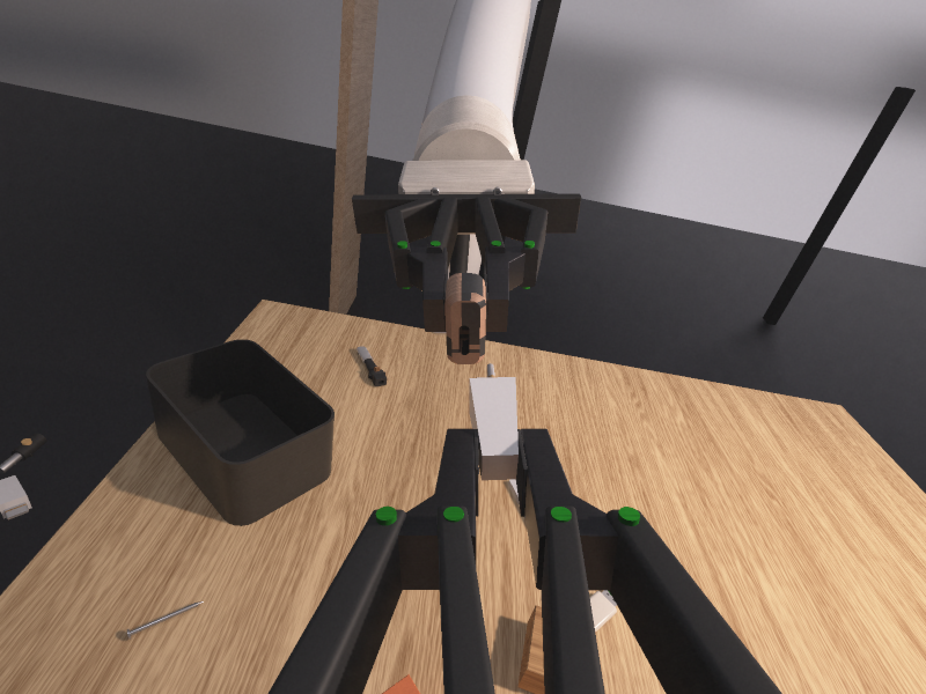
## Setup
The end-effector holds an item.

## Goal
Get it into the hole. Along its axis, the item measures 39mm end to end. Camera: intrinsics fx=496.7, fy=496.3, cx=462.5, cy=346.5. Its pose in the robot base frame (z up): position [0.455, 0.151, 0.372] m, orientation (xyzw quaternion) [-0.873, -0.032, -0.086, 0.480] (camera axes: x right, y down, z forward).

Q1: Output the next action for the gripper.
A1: Swing the item's back end 2° left, pivoting on its tip. Shift the item 9.2 mm left and 3.7 mm away from the camera. Then guide it straight in.

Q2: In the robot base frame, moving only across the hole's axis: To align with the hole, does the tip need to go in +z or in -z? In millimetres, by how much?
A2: 5.6 mm -z

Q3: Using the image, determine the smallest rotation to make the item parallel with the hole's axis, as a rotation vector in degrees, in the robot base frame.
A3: [0, 0, -2]

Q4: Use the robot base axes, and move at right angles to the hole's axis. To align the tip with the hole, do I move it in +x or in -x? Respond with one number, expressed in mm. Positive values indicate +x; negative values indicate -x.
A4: -8.2

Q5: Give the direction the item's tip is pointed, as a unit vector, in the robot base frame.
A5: [-0.03, 0.99, 0.12]

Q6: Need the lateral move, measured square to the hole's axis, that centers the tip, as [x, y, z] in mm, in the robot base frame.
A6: [-8.2, 0.8, -5.6]
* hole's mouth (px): [464, 340]
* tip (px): [489, 376]
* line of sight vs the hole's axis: 39°
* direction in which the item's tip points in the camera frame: [-0.03, -0.64, 0.77]
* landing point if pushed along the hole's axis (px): [487, 332]
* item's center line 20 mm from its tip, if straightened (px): [491, 419]
